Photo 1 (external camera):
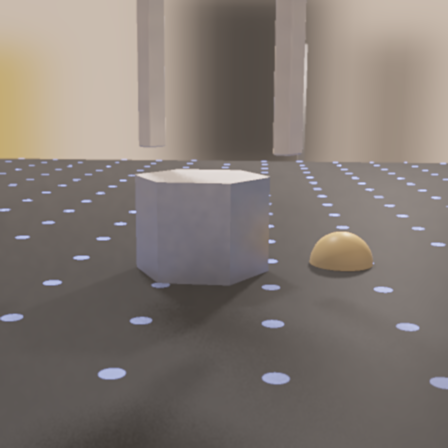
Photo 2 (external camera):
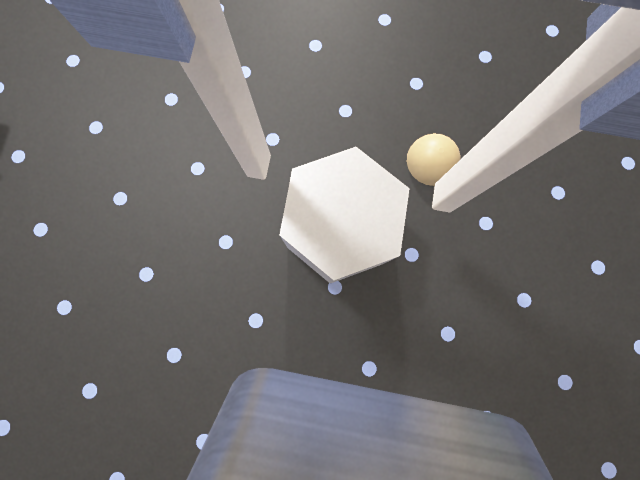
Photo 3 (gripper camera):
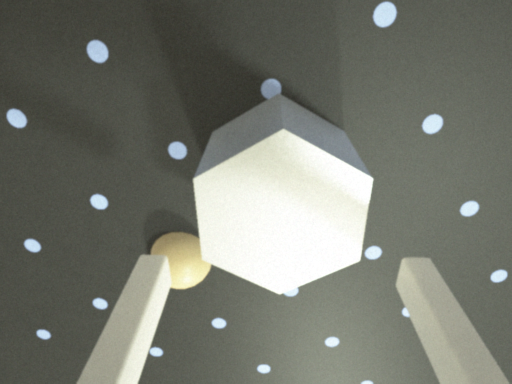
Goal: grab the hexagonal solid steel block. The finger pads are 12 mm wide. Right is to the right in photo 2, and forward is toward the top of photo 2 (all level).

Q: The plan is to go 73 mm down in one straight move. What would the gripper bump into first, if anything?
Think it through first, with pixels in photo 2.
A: Path of the gripper's tip: [350, 181] to [339, 218]
Height above the table: 54 mm to -19 mm
After 55 mm, a finger hits the table at [267, 207].
Answer: The table
